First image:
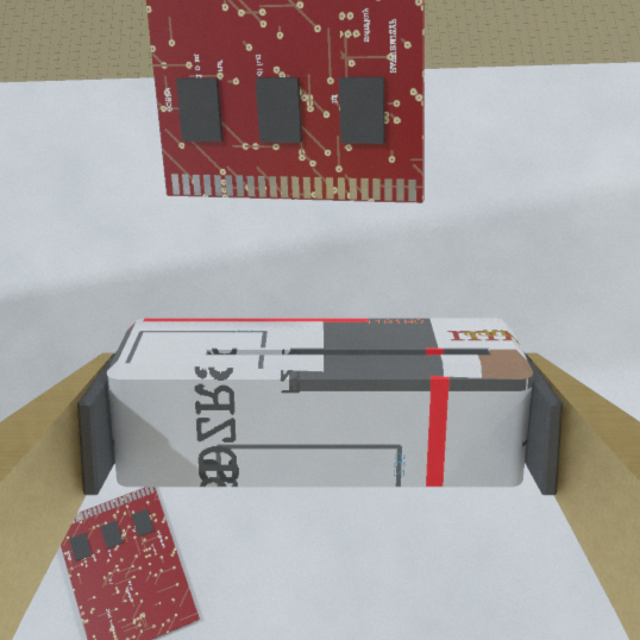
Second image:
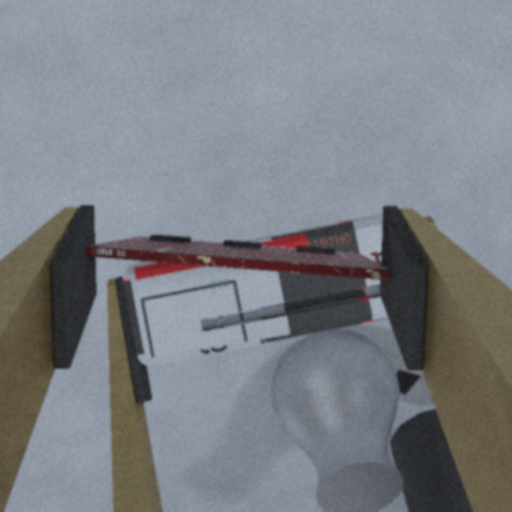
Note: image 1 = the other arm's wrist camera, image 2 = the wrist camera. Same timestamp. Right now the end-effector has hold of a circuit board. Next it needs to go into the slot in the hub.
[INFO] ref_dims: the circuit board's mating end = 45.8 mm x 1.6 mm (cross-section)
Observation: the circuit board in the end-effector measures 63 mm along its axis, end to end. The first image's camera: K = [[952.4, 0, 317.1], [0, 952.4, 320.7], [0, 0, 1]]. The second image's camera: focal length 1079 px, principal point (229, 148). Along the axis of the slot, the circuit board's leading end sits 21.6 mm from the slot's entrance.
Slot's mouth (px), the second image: (302, 306)
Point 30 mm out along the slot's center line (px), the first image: (350, 171)

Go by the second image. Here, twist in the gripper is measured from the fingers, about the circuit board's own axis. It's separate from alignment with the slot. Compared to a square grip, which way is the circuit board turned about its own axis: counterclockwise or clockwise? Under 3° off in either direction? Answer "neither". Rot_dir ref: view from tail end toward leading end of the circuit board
Clockwise
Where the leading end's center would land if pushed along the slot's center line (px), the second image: (248, 245)
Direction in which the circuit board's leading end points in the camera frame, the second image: [0.05, 0.06, 1.00]

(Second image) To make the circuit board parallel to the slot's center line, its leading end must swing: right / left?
Left
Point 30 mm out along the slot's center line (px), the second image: (312, 318)
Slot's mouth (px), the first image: (348, 351)
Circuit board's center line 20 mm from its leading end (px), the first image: (284, 79)
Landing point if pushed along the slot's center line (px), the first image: (292, 315)

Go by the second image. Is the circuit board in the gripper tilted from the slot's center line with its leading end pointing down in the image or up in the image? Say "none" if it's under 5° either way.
none
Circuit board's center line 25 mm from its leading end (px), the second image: (245, 253)
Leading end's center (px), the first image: (291, 198)
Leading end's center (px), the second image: (249, 248)

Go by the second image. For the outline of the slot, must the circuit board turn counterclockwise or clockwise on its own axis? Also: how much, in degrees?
16° counterclockwise

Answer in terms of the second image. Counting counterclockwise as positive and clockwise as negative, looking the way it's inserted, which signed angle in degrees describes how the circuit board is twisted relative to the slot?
-16°

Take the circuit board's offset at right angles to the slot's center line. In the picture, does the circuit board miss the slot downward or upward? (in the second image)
It misses upward in the picture.
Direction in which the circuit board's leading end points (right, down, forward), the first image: [0.04, 0.93, 0.37]

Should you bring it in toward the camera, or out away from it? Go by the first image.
In toward the camera

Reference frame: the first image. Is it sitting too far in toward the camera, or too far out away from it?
Too far out away from it
